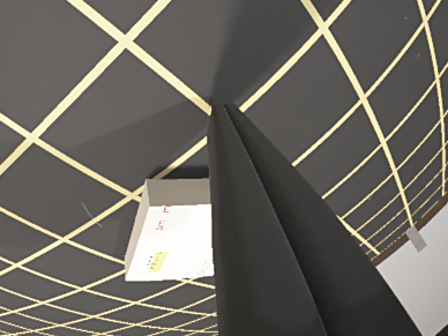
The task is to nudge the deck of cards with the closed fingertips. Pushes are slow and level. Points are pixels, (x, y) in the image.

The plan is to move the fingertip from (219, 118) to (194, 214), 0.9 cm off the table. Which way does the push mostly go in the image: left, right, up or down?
down

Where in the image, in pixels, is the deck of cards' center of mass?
(186, 237)

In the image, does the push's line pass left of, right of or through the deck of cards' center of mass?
Through it

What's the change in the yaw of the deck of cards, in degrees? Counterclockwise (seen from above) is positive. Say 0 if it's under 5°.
0
